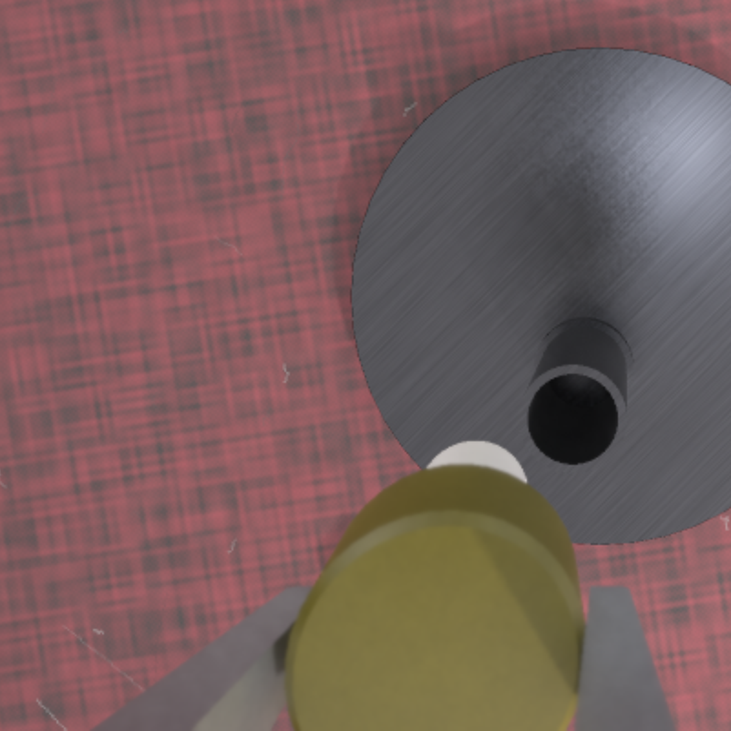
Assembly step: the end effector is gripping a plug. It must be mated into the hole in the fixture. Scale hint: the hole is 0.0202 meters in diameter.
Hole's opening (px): (572, 419)
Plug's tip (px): (473, 496)
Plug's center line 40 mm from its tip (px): (440, 659)
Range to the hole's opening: 16.7 cm
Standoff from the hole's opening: 53 mm
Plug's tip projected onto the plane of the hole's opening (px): (523, 391)

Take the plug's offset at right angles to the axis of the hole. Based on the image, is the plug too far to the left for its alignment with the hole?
Yes

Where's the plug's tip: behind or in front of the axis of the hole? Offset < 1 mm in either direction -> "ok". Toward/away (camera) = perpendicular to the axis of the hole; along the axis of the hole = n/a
In front

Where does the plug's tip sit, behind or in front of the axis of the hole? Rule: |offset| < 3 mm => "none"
none

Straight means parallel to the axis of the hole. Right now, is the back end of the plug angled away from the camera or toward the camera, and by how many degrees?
Toward the camera, 6 degrees

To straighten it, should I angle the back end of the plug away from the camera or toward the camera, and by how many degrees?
Away from the camera, 6 degrees

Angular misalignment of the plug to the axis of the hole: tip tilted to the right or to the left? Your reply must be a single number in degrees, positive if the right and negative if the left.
-6

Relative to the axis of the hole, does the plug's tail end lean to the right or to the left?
Right
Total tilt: 8°
